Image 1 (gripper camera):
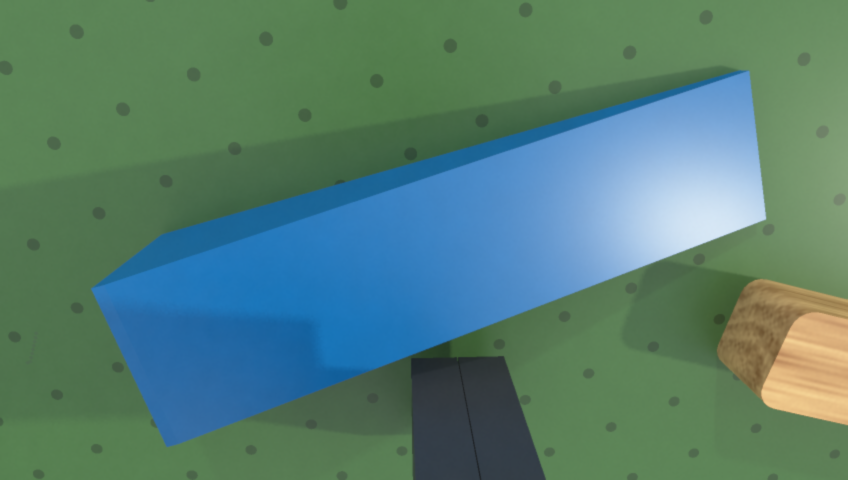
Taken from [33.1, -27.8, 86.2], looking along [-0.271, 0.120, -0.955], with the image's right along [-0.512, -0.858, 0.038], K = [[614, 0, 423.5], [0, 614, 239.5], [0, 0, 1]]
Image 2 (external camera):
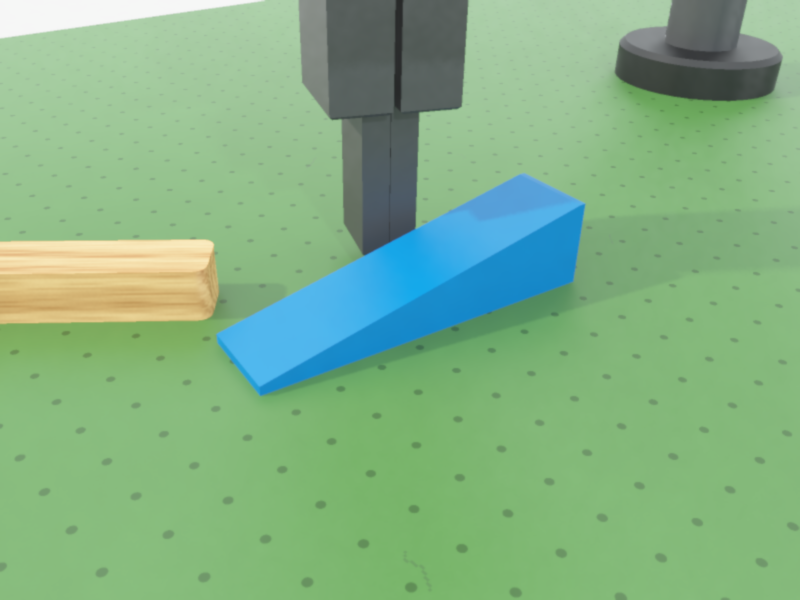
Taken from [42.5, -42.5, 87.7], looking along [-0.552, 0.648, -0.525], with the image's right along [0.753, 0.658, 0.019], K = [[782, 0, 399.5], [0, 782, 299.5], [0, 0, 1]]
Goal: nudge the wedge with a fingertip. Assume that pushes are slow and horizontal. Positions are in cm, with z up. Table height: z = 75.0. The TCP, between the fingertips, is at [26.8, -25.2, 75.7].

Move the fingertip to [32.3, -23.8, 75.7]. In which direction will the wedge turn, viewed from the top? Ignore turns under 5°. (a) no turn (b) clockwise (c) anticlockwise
b
